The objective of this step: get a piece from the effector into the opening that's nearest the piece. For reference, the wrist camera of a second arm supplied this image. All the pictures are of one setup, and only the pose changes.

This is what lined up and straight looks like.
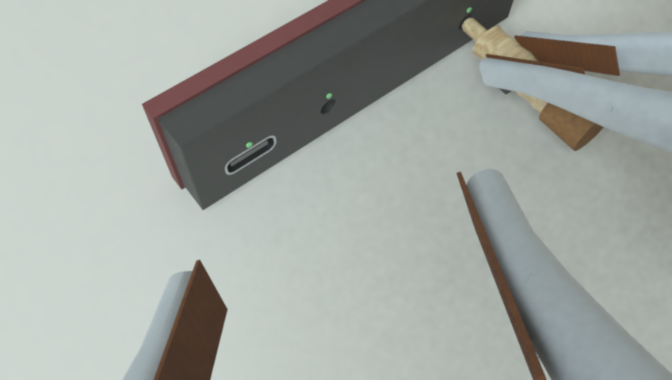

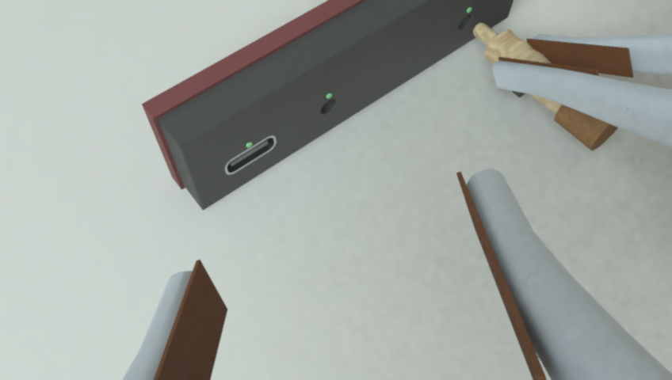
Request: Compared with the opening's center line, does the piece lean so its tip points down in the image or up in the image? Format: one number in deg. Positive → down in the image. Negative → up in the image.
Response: 2
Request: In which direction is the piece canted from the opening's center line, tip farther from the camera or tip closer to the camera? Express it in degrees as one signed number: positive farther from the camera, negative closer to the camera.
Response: 0
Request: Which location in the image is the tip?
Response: [477, 28]
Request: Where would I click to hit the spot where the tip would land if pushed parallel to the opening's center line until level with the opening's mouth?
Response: [470, 22]

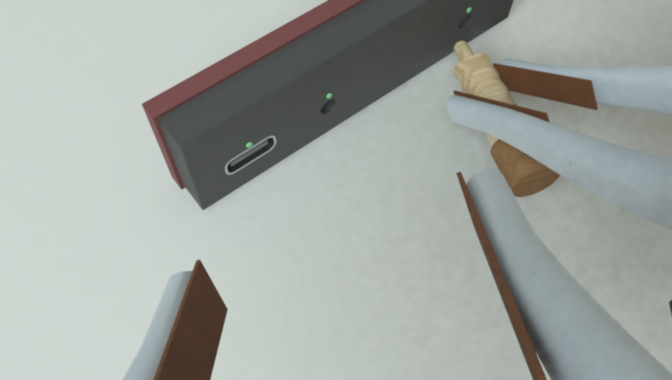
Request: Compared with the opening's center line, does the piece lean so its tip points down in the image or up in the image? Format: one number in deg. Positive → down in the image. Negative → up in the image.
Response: -14
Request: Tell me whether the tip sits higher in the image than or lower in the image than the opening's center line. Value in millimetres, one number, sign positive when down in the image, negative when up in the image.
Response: 7.4
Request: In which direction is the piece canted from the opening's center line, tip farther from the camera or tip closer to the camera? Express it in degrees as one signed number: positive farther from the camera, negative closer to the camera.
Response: 15
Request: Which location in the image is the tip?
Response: [459, 45]
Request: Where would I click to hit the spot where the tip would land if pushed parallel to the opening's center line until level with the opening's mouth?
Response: [447, 34]

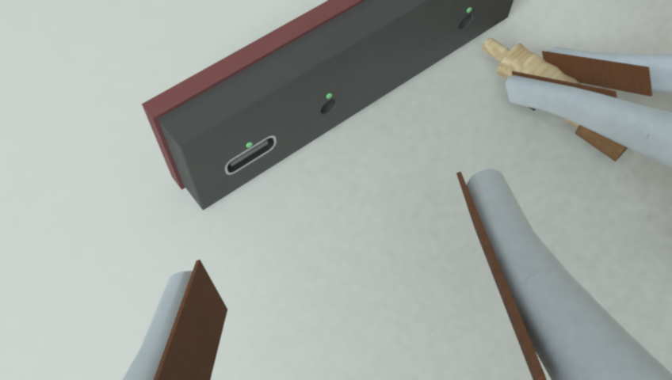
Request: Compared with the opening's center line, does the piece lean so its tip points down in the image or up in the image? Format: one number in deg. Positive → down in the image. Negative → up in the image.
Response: 7
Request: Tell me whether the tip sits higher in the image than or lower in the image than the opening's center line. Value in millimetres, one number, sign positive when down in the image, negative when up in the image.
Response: 0.9
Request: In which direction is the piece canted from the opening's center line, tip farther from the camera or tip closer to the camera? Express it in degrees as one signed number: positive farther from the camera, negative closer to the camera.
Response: -5
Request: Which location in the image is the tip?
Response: [485, 43]
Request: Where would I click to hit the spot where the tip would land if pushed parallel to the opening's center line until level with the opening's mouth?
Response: [464, 24]

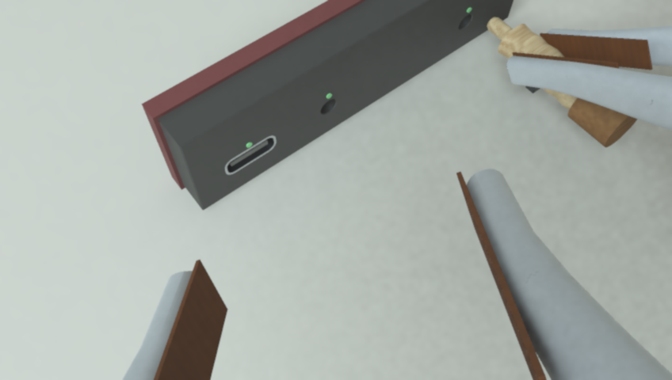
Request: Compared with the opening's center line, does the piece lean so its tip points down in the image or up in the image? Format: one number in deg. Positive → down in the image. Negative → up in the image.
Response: 1
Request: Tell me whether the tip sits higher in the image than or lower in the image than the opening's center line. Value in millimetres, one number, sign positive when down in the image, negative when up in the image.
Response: -5.8
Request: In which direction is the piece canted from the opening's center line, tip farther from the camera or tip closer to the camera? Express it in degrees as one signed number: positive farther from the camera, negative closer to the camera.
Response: 2
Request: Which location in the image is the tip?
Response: [491, 22]
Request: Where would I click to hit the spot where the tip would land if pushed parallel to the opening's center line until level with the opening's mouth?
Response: [479, 12]

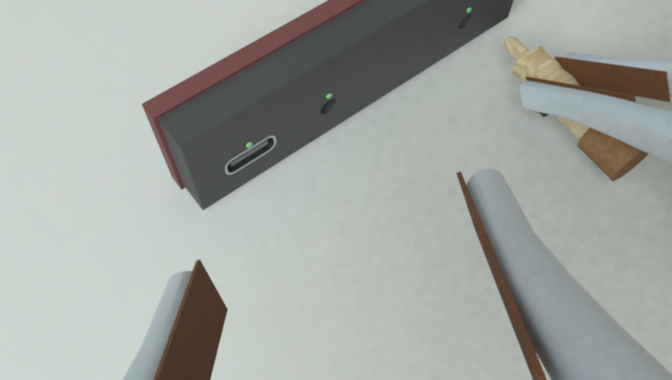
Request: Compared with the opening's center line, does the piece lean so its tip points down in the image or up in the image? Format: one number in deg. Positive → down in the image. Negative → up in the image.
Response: -3
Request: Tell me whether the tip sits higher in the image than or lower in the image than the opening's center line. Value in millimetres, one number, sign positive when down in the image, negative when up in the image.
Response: -4.5
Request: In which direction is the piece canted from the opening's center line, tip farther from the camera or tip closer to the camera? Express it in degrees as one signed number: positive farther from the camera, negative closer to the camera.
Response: 2
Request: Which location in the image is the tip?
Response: [507, 41]
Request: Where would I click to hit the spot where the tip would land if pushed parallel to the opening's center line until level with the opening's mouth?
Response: [474, 13]

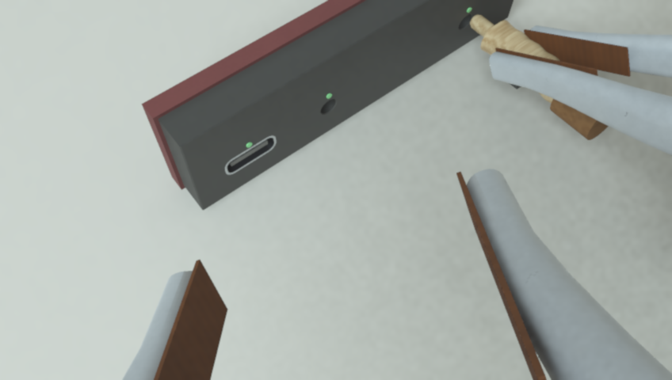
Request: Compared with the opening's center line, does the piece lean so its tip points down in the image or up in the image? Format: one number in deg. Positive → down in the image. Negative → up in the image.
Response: 3
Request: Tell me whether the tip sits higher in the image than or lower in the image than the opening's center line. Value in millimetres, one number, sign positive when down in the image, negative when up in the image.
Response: -2.6
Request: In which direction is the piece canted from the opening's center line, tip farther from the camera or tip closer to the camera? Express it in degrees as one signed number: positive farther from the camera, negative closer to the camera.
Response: 4
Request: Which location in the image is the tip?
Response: [474, 20]
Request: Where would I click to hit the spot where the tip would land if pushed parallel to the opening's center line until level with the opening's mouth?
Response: [472, 18]

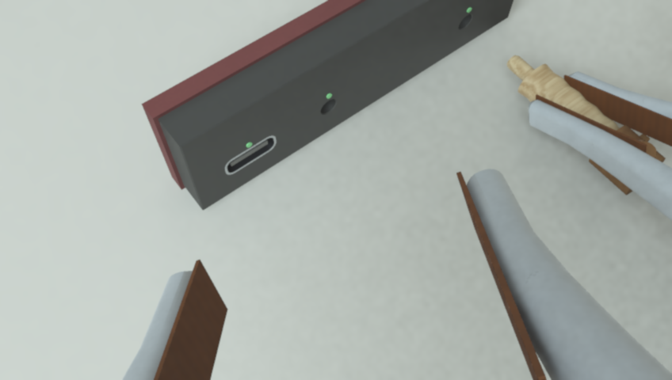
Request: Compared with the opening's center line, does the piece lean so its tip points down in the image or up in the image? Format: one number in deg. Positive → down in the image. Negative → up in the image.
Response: 0
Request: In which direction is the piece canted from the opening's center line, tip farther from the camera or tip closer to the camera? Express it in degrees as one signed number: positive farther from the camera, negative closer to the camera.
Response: 0
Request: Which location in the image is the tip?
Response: [511, 60]
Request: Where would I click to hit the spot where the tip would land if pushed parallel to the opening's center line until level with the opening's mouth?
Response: [469, 23]
